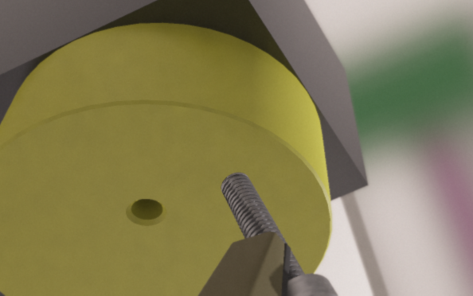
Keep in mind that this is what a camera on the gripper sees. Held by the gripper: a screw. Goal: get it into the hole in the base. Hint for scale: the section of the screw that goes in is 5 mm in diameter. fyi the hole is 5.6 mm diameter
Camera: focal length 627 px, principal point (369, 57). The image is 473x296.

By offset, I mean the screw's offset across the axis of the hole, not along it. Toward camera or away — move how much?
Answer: 16 mm away from the camera.
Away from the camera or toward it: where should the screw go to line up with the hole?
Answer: Away from it
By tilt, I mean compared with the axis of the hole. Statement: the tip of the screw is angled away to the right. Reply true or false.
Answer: false
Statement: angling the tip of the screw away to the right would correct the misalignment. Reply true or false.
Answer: true
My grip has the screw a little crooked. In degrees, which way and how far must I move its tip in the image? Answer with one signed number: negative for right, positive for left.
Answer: -17°
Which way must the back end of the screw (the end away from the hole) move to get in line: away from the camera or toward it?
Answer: Away from the camera
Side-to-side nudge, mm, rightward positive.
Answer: -14 mm
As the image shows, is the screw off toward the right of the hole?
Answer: Yes
